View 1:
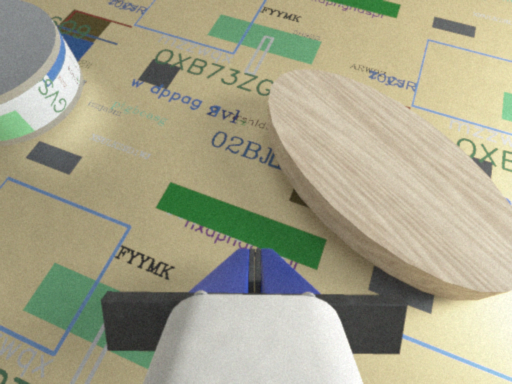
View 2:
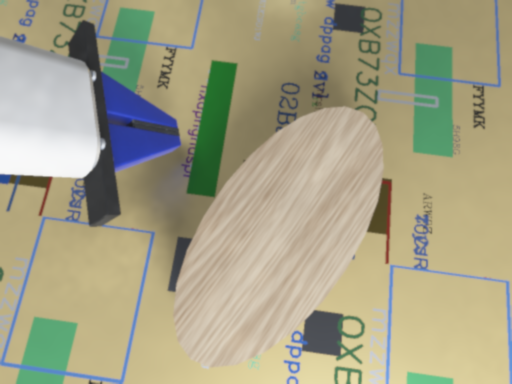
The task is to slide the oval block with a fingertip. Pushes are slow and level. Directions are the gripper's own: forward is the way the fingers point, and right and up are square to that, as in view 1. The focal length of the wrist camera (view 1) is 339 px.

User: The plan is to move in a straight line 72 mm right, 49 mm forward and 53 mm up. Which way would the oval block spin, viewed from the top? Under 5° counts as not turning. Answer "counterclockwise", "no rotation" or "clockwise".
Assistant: clockwise

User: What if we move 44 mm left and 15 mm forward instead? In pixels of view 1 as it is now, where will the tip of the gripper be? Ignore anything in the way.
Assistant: (168, 243)
